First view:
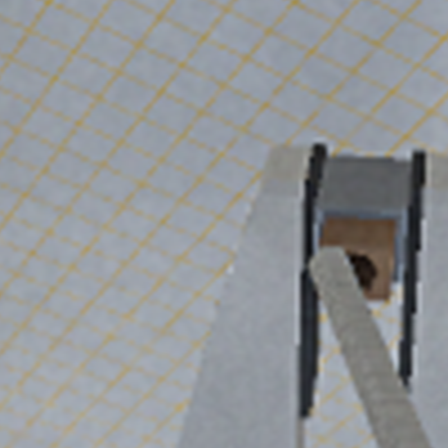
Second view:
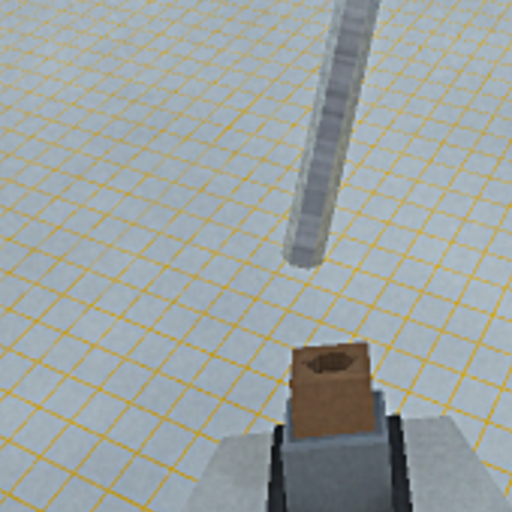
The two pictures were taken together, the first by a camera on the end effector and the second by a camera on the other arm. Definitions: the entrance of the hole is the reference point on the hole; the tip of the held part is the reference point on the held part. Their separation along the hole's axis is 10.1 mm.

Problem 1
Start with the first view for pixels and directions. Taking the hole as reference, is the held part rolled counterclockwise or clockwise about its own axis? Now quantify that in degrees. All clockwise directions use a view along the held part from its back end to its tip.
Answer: Can't tell exactly from this view: probably between 10° clockwise and 20° counterclockwise. I'd look again from closer, or from another side.
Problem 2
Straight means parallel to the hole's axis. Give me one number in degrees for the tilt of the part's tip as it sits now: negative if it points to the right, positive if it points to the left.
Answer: +16°
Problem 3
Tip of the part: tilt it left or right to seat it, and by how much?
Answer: Right by 16°
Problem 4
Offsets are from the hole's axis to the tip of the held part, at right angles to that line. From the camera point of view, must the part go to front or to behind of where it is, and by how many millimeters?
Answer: To behind, 6.4 mm
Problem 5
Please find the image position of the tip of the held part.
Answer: [328, 263]
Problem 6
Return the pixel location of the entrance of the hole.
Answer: [355, 273]
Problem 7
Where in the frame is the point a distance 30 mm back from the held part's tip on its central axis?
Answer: [385, 399]
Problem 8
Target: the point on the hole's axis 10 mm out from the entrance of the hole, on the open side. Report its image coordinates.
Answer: [349, 312]
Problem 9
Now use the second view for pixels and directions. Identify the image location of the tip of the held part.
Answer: [301, 262]
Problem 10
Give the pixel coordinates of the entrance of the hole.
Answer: [330, 359]
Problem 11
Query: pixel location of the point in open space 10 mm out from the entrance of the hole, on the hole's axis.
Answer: [323, 281]
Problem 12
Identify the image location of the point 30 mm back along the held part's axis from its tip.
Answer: [351, 29]
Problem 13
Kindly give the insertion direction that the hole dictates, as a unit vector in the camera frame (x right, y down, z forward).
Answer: [0.06, 0.98, 0.19]
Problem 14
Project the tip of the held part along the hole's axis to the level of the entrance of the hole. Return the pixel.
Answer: [307, 336]
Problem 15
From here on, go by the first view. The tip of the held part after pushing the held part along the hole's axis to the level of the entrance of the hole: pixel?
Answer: [335, 225]
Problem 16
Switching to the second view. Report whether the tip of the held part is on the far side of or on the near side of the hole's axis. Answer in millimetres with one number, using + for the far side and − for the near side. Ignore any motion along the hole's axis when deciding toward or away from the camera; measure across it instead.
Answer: 6.9
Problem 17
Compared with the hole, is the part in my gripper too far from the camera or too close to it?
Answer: It's too far from the camera.
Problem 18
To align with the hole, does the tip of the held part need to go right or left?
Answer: right
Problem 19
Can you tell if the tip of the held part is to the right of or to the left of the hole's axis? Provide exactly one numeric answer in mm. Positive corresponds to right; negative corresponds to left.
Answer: -2.5
